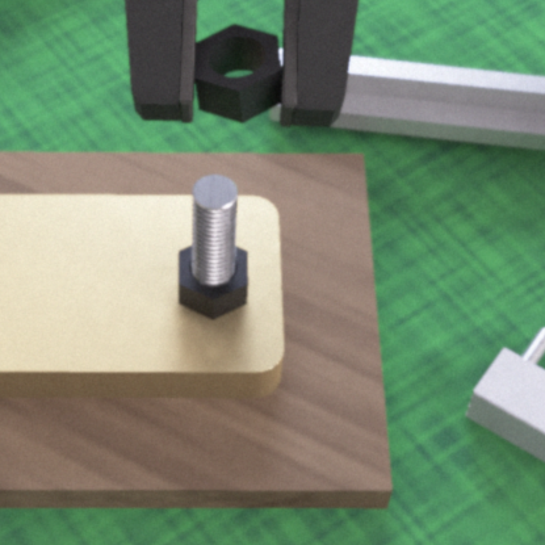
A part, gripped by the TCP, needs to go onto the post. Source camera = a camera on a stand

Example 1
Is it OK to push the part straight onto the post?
Not yet. Tilt the part's back end 6.3° to the right and 3.0° toward the viewer, pivoting on its bottom. Move the part 3 mm to the left and 3 mm away from the viewer. Then push it straight on.
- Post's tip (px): (215, 191)
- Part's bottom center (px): (240, 90)
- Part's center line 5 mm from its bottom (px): (237, 65)
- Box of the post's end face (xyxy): [192, 174, 237, 208]
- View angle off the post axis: 39.7°
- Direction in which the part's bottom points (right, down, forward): [0.09, 0.59, 0.80]
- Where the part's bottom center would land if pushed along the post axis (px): (234, 206)
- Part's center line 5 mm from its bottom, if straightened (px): (241, 66)
